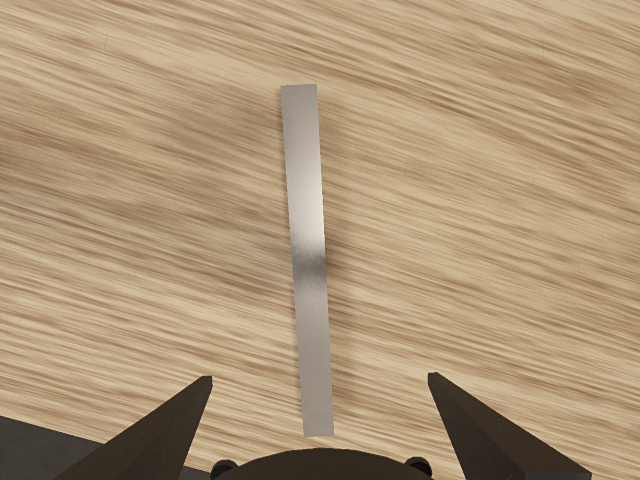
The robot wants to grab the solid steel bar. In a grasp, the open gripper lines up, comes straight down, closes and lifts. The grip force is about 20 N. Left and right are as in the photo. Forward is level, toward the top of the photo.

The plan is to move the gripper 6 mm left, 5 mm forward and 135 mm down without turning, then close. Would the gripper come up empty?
No.

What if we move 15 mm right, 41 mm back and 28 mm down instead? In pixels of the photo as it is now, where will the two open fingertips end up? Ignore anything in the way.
(267, 426) and (436, 424)

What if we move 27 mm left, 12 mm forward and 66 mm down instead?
(198, 293) and (342, 291)

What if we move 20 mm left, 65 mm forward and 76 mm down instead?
(212, 196) and (355, 194)

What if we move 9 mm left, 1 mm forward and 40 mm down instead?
(219, 332) and (383, 330)

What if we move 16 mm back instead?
(214, 420) and (425, 417)

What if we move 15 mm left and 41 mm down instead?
(206, 333) and (370, 331)

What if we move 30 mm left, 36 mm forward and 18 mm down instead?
(147, 273) and (344, 270)

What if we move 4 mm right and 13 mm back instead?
(225, 411) and (436, 408)
